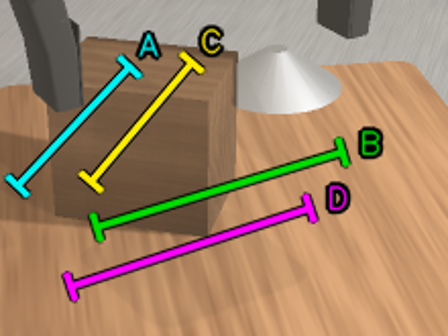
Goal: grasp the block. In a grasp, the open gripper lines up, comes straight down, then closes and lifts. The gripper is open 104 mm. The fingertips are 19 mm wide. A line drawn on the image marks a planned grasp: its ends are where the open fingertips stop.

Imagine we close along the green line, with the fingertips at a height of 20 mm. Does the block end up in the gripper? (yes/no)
no
